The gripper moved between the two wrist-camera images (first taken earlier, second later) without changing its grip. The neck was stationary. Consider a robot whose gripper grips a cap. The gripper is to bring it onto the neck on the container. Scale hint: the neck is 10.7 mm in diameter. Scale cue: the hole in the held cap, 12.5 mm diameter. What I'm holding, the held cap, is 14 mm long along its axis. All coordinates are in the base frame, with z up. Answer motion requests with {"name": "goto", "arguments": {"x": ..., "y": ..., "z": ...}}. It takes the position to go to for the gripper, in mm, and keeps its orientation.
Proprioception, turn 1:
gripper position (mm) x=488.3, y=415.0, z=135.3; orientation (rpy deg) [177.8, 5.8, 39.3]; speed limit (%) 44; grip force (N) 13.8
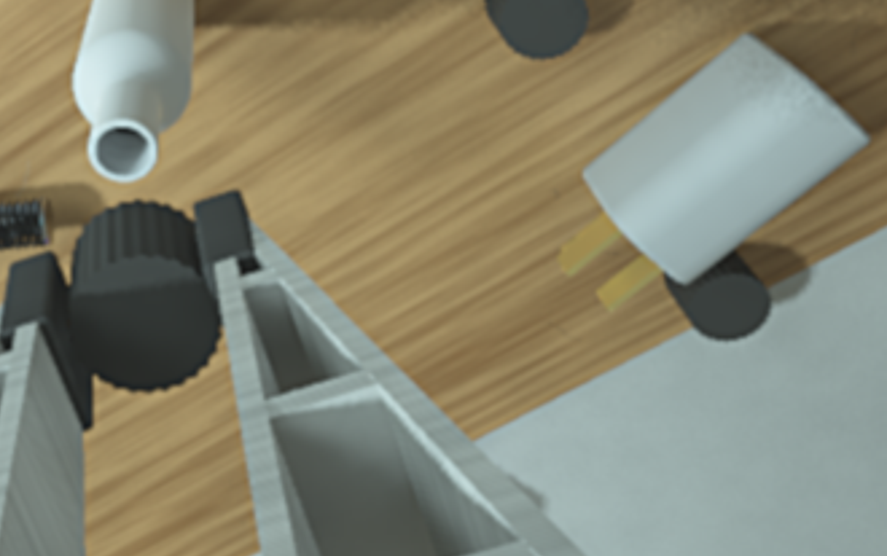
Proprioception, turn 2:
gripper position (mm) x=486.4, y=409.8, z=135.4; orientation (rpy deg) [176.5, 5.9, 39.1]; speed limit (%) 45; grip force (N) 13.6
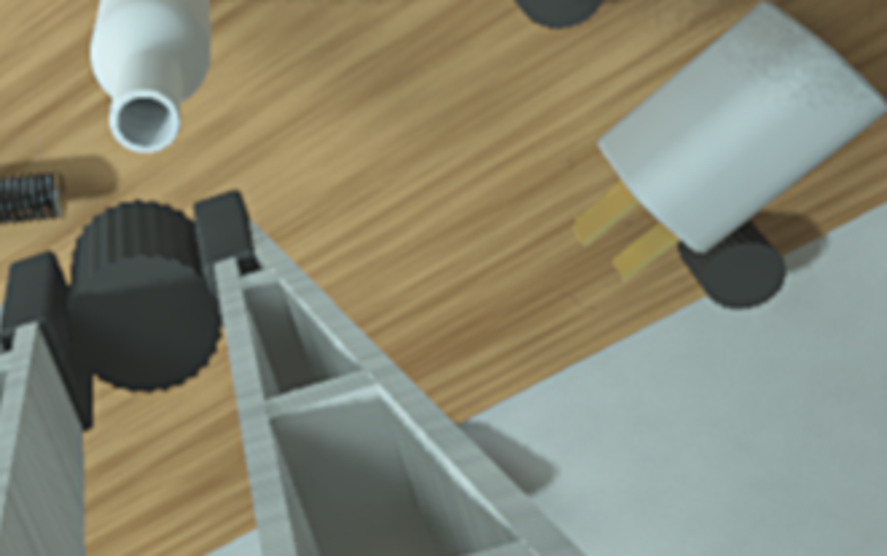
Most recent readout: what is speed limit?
45%

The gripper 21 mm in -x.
{"name": "goto", "arguments": {"x": 465.4, "y": 409.8, "z": 135.4}}
